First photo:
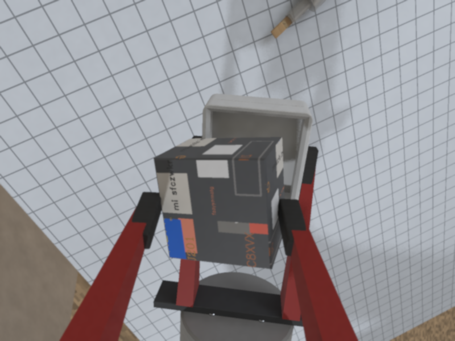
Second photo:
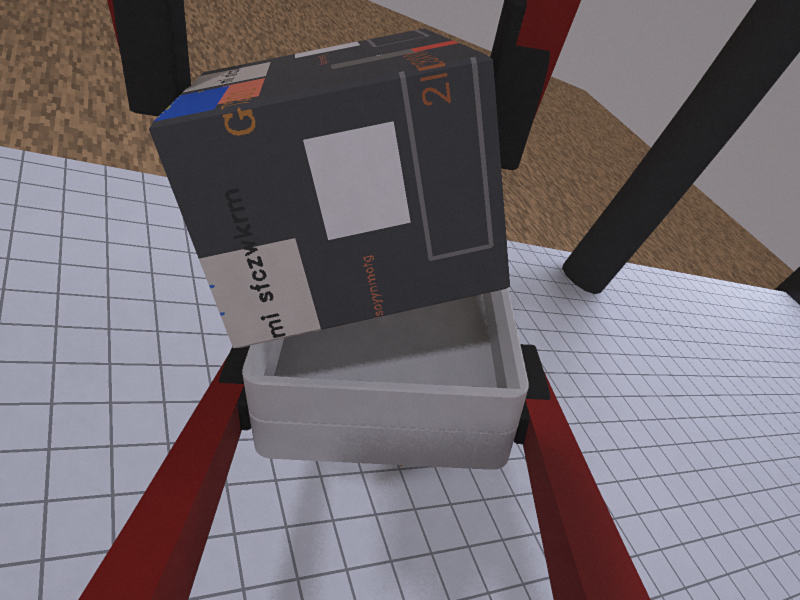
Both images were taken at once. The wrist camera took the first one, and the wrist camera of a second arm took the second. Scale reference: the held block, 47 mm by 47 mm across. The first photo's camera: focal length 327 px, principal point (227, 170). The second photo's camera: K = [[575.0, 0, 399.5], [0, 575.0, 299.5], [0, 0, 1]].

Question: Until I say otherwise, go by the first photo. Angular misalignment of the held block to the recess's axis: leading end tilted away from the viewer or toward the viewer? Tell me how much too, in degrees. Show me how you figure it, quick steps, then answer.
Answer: Leading end at (237, 182)
30 mm back along its center line: (218, 206)
If it were straight, that would be at (232, 216)
The difference has a component of 6.6 px toward the viewer
At about 1.94 px/mm, that's 6.6 / 1.94 = 3.4 mm
Its rear end leans asin(3.4 / 30) = 7° that way, so its leading end points away from the viewer
Answer: Away, 7°
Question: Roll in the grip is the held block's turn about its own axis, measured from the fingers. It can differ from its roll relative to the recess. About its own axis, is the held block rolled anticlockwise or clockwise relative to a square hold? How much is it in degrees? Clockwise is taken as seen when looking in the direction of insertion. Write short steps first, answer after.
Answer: Across its leading end, its midline runs from (196, 181) to (282, 183)
Square in the fingers, that would run from (196, 175) to (282, 190)
So it's rolled about 9° anticlockwise
Answer: Anticlockwise, 9°
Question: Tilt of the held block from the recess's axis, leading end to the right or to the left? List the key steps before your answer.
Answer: Leading end at (237, 182)
30 mm back along its center line: (218, 206)
If it were straight, that would be at (232, 216)
The difference has a component of 15.5 px to the left
At about 2.33 px/mm, that's 15.5 / 2.33 = 6.7 mm
Its rear end leans asin(6.7 / 30) = 13° that way, so its leading end points to the right
Answer: Right
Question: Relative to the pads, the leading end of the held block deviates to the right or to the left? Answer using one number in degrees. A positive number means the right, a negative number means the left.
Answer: 18
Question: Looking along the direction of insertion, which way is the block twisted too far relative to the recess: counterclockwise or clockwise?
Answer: counterclockwise
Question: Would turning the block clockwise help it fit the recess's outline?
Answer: Yes.
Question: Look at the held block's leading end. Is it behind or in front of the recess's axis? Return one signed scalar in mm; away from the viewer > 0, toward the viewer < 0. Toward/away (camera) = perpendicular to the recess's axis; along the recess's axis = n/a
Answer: 7.2
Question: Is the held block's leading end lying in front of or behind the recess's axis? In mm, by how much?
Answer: Behind, 7.2 mm
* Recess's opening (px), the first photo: (252, 159)
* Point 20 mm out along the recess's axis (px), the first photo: (251, 176)
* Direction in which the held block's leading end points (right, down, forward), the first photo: [0.31, -0.31, 0.90]
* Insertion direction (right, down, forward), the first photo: [0.11, -0.45, 0.89]
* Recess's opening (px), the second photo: (390, 298)
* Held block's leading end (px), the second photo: (361, 260)
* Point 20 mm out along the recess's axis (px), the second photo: (394, 222)
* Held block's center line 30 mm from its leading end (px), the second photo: (327, 109)
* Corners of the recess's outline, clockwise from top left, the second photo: (301, 236), (485, 247), (509, 381), (262, 368)
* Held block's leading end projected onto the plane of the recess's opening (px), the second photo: (360, 317)
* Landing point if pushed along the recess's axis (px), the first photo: (240, 169)
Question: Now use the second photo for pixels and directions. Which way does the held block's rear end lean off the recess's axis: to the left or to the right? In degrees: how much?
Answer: Left, 12°
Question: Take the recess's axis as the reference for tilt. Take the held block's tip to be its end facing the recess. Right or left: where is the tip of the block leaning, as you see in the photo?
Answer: right
